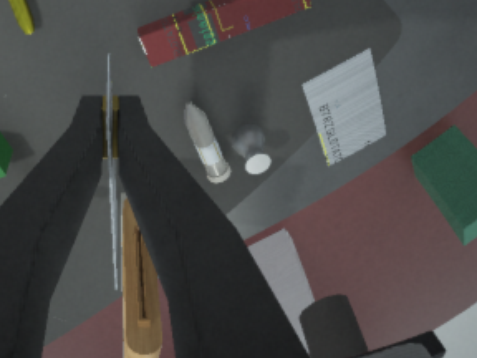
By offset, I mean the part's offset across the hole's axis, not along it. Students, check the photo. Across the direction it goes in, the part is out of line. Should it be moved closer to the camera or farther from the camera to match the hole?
Closer
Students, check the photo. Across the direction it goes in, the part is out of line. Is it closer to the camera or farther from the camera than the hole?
Farther
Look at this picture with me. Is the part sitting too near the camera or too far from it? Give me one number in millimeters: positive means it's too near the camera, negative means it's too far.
-3.7 mm
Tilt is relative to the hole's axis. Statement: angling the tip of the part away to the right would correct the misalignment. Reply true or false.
false
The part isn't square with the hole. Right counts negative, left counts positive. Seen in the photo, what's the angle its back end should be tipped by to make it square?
-2°
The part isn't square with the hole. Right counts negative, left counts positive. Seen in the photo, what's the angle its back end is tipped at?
2°
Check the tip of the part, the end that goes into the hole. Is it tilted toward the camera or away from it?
Toward the camera
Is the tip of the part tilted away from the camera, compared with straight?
No
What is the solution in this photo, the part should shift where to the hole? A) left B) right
B
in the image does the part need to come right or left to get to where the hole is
right
